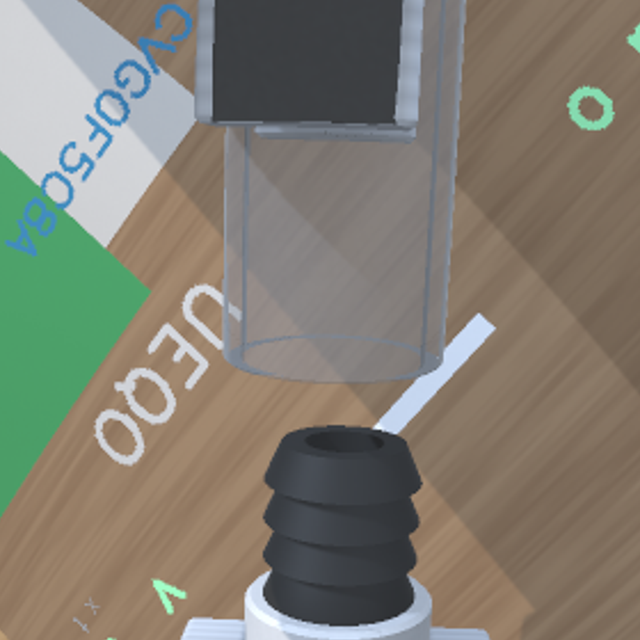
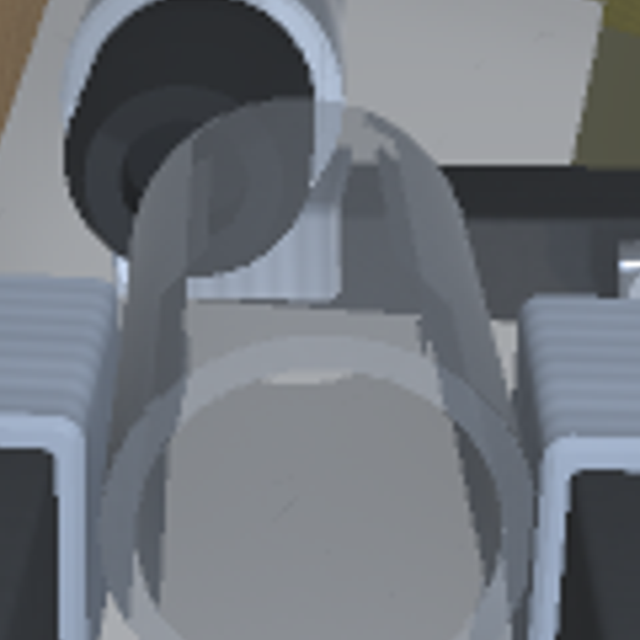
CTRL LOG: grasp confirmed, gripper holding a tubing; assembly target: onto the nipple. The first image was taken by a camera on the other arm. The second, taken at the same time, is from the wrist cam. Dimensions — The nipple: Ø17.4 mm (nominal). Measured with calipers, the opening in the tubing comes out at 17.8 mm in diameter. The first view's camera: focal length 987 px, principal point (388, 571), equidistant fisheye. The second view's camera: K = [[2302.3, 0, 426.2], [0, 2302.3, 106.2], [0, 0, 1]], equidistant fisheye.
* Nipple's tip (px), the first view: (344, 441)
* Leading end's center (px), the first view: (333, 357)
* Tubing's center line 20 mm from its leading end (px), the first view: (341, 151)
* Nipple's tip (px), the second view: (183, 181)
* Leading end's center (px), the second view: (298, 256)
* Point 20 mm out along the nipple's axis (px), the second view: (159, 291)
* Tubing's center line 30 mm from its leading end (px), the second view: (314, 467)
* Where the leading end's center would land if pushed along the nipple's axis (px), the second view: (302, 200)
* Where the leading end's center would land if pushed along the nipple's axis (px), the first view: (329, 462)
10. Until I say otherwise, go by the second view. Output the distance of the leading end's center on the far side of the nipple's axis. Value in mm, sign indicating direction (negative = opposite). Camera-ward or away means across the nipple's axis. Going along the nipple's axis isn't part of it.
0.1
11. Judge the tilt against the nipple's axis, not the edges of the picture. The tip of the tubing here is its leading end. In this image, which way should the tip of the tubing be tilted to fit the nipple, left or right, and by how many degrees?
Right, 3 degrees
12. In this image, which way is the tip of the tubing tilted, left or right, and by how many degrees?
Left, 3 degrees
